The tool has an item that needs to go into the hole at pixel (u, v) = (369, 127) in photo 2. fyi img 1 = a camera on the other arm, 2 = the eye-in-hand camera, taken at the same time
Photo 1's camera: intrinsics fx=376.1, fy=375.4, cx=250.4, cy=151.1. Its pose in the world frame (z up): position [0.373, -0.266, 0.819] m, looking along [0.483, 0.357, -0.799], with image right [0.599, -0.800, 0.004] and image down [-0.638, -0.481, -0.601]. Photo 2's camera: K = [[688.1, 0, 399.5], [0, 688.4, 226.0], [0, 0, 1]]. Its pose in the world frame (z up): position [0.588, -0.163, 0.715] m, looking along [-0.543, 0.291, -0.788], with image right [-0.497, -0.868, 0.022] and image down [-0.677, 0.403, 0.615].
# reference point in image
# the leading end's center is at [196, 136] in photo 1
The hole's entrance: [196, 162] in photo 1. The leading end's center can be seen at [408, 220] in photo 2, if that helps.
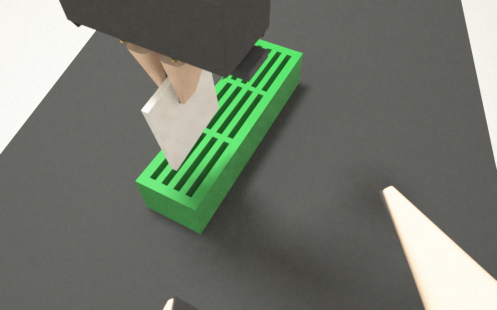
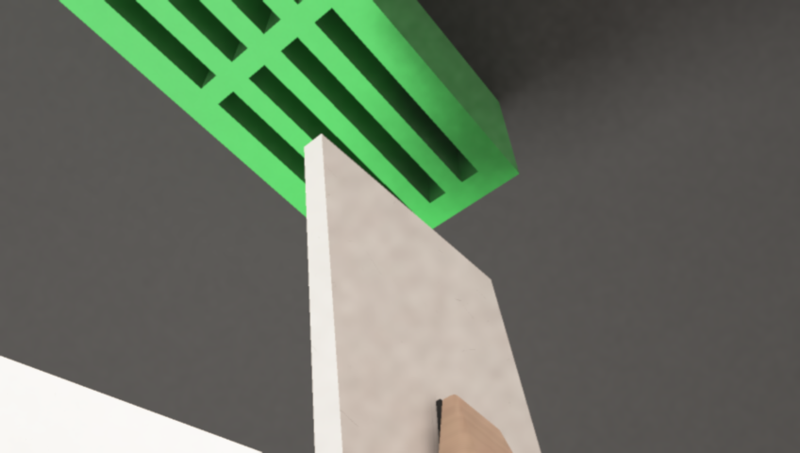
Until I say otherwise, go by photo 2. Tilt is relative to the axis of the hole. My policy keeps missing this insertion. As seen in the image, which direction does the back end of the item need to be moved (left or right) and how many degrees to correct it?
Left, 6 degrees
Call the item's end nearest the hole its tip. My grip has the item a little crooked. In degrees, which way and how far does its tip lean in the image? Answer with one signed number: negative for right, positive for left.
6°
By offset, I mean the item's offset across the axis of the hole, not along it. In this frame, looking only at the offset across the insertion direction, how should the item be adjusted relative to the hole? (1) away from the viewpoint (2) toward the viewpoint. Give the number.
1
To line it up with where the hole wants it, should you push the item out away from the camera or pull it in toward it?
Push out
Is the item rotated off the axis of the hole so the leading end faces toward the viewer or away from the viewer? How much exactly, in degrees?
6° toward
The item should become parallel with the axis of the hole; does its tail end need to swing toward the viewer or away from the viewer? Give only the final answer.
toward
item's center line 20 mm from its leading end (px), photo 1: [191, 123]
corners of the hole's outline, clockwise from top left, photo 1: [212, 136], [218, 138], [179, 191], [172, 188]
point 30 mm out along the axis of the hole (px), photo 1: [192, 142]
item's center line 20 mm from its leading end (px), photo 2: [419, 283]
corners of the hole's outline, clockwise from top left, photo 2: [280, 51], [297, 36], [445, 192], [429, 203]
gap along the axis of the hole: 47.3 mm
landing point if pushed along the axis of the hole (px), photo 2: [402, 121]
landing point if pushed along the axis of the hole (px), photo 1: [202, 170]
